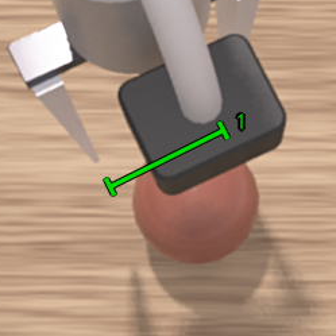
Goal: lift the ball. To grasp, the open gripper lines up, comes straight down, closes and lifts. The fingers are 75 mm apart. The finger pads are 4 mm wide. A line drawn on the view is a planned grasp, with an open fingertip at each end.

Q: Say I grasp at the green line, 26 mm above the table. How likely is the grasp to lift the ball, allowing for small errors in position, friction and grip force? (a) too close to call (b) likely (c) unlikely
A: c
